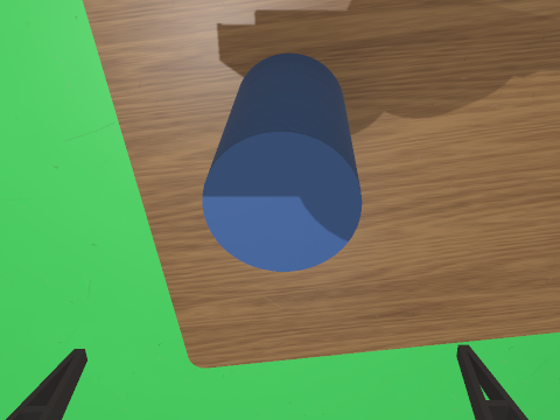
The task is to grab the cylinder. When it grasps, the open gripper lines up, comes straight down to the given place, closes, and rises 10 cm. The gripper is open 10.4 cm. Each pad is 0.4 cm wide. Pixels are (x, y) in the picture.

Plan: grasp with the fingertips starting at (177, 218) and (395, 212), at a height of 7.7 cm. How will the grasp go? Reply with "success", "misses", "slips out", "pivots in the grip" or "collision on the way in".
slips out
